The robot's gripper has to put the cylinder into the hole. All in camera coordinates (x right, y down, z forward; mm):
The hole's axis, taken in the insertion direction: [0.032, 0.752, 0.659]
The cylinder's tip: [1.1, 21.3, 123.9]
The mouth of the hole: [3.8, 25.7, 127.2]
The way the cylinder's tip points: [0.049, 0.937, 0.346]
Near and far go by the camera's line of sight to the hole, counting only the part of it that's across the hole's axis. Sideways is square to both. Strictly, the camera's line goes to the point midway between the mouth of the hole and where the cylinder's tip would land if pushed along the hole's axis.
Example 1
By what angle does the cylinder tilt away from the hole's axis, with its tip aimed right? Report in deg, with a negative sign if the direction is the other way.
0.9
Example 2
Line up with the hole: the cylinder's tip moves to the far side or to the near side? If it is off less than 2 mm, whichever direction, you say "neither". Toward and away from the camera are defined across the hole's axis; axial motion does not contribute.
neither
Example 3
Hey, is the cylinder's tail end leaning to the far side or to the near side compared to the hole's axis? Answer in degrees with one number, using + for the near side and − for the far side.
-20.9
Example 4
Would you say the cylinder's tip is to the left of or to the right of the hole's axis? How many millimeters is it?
2.5 mm left
